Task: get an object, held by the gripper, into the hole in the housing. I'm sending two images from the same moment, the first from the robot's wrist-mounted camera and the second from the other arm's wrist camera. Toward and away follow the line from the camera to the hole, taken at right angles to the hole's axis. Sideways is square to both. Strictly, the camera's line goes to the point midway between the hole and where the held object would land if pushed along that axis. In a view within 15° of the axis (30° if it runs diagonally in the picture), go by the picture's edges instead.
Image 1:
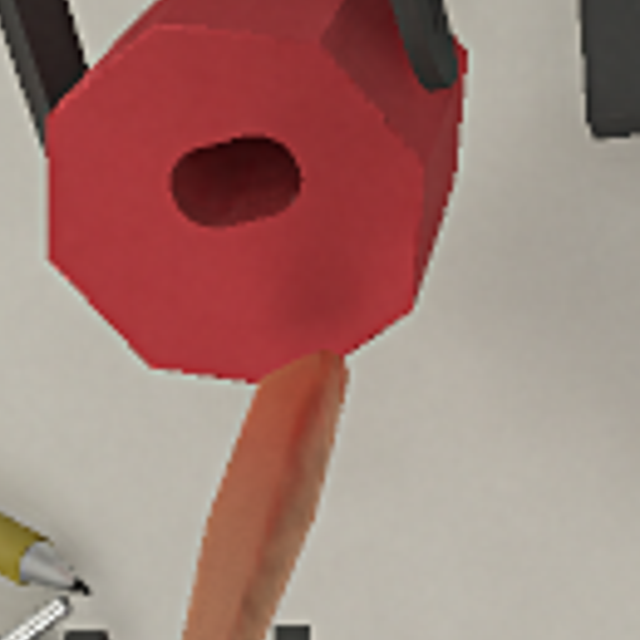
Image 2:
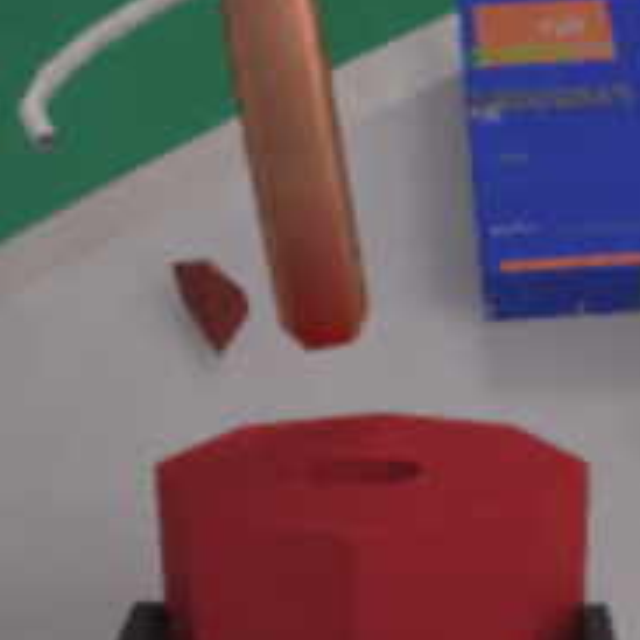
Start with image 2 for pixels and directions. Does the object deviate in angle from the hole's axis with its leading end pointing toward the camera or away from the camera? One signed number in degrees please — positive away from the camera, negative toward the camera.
7

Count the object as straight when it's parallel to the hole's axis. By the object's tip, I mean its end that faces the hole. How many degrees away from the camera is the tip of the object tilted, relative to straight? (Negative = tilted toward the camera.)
7°

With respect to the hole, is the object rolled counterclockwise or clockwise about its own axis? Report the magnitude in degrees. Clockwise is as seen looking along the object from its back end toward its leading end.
counterclockwise, 10°

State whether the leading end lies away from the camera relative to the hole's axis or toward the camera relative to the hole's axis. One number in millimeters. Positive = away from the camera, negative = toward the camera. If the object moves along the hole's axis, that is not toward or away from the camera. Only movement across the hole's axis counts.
24.5

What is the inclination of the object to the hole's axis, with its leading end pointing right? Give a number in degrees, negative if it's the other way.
9

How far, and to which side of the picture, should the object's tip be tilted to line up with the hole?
9° to the left
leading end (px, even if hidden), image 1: (305,374)
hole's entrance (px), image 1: (234,182)
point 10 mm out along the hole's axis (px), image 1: (216,212)
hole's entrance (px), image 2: (347,470)
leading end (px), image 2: (329,343)
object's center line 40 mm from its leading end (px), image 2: (278,62)
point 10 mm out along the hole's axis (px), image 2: (346,391)
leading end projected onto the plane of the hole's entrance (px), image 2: (331,424)
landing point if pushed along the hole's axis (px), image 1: (322,333)

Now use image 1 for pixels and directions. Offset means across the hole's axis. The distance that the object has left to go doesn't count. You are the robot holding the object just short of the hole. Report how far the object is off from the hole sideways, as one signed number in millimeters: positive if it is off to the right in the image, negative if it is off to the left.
+19.6 mm

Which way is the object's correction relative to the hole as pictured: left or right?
Left

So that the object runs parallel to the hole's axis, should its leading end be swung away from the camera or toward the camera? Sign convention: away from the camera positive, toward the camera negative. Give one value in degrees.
-11

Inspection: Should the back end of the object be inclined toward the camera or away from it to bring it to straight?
The back end should be inclined 11° away from the camera.
